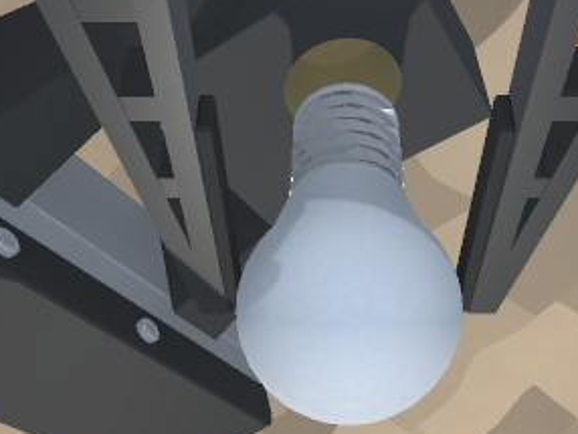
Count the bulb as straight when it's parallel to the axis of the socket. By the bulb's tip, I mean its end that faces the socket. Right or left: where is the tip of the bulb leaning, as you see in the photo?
right

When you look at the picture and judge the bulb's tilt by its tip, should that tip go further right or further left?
The tip should go further left.

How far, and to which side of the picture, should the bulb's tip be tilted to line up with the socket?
6° to the left

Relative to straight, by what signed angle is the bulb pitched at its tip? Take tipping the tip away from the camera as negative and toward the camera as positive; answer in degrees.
-2°

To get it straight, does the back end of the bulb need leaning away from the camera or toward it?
Away from the camera

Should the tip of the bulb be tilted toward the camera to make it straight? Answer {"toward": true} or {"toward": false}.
{"toward": true}

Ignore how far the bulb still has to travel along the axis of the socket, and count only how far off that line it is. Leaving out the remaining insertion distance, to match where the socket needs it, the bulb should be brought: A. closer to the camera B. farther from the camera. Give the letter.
A

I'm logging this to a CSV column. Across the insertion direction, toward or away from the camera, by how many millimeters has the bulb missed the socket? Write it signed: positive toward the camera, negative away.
-2.8

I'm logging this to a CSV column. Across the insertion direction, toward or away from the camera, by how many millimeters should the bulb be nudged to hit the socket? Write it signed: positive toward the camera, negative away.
2.8
